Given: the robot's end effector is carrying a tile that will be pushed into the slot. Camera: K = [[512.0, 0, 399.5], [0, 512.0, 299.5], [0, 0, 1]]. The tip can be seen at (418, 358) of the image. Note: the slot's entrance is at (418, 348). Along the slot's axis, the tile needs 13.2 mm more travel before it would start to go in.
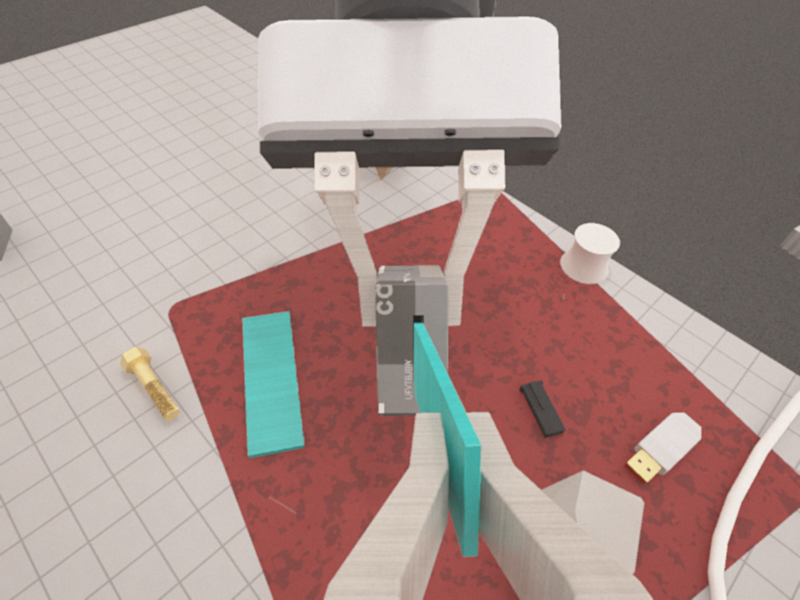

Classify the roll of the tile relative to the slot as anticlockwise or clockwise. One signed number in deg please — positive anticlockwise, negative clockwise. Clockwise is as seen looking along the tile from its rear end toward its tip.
0
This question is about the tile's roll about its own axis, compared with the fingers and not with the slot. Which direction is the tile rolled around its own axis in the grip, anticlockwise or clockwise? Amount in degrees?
0°
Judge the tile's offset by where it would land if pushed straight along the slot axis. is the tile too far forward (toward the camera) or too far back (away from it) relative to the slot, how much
too far forward, 1.1 mm
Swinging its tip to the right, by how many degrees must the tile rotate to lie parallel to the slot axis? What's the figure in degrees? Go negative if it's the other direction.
+6
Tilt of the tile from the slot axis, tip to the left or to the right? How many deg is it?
left, 6°
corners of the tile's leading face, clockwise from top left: (413, 323), (422, 323), (423, 391), (414, 391)
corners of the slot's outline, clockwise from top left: (413, 314), (424, 314), (424, 381), (413, 381)
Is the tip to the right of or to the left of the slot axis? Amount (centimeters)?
left, 0.04 cm
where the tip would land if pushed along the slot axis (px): (417, 346)
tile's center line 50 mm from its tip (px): (442, 423)
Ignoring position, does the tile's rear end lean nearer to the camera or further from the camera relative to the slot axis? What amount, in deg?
further, 1°
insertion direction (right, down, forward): [0.00, -0.25, 0.97]
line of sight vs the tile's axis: 22°
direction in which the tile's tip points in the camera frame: [-0.10, -0.25, 0.96]
